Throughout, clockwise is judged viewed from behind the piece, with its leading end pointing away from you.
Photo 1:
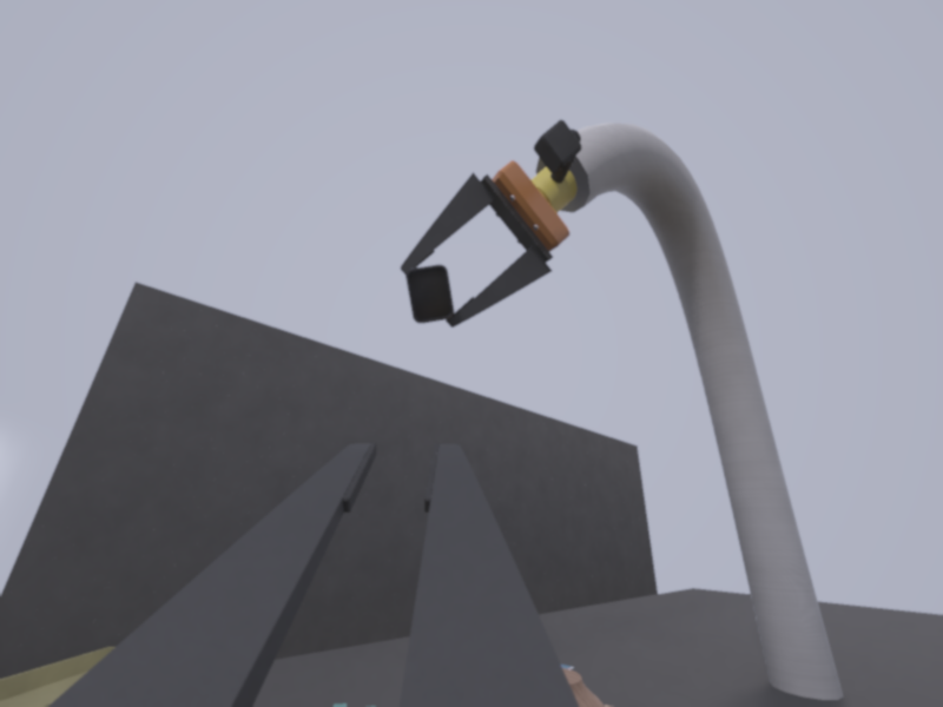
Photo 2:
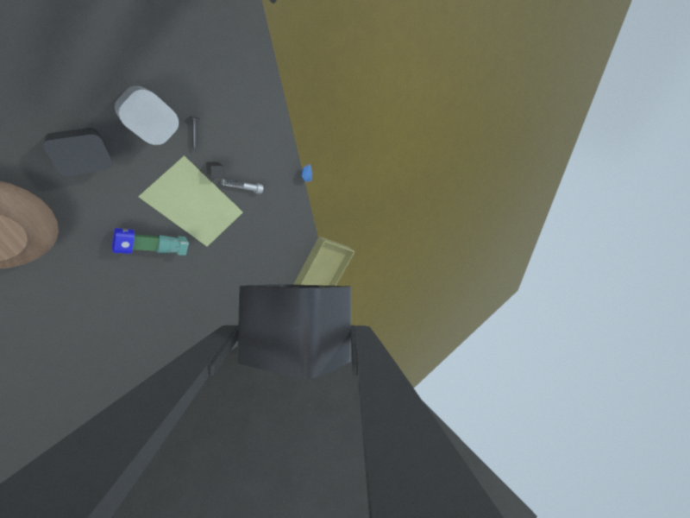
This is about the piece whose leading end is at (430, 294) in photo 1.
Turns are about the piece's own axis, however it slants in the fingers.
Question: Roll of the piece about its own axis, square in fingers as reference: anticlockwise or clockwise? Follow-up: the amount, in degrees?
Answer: Anticlockwise, 32 degrees

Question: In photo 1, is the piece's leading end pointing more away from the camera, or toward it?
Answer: Toward
